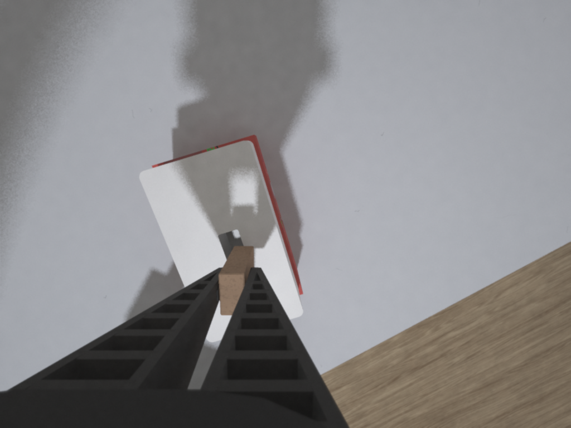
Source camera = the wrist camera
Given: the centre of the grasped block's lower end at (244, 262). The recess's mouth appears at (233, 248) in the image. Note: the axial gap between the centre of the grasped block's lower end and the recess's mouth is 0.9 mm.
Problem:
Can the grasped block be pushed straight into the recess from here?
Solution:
Not yet. Tilt the grasped block's rear end 4° to the right, pivoting on its leading end. Roll it 16° anticlockwise, as seen from its rear end. Move the grasped block 7.6 mm to the left and 6.3 mm nearer to the camera. Then guide it straight in.
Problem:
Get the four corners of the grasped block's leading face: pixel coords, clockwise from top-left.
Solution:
(234, 246), (252, 246), (253, 278), (236, 278)
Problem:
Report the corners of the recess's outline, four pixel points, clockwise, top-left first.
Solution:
(217, 235), (237, 229), (249, 262), (229, 268)
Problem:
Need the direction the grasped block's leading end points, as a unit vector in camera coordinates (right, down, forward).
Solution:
[0.00, -0.19, 0.98]
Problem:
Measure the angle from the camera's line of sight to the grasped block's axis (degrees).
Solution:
22°
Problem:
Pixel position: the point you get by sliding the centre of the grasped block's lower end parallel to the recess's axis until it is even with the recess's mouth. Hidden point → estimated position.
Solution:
(244, 261)
